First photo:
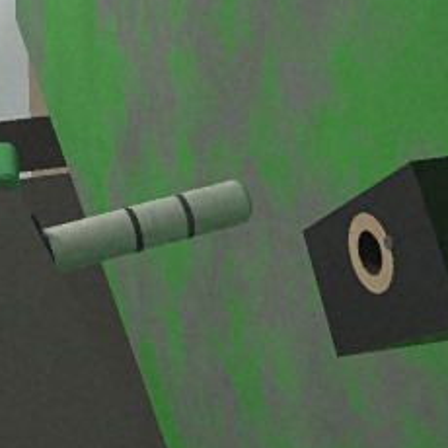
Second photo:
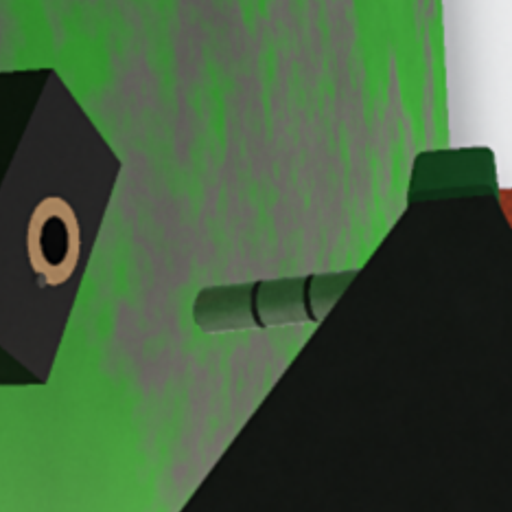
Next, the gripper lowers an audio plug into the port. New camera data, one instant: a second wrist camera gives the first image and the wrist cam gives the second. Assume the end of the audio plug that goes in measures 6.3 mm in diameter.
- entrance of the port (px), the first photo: [370, 252]
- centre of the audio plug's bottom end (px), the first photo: [244, 200]
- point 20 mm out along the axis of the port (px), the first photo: [239, 271]
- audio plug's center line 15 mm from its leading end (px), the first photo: [145, 226]
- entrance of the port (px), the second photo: [54, 240]
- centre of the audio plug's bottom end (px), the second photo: [201, 311]
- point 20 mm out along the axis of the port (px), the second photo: [193, 232]
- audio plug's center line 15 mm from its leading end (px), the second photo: [302, 299]
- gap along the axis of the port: 19.3 mm
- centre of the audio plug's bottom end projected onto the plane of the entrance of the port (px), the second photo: [70, 316]
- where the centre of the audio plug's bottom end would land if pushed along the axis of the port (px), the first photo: [374, 182]
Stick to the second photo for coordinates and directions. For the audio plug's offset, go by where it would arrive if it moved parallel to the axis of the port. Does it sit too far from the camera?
Yes.
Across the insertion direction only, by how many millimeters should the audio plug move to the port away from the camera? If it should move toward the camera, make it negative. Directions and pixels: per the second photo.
-3.7 mm
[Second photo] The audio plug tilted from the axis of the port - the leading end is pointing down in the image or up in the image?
down
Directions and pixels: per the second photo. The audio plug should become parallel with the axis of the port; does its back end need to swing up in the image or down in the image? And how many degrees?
3.9° down
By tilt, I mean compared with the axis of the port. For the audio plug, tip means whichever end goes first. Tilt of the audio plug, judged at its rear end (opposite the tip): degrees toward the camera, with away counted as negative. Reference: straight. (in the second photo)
5.9°
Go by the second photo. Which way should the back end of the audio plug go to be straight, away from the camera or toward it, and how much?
Away from the camera, 5.9 degrees.
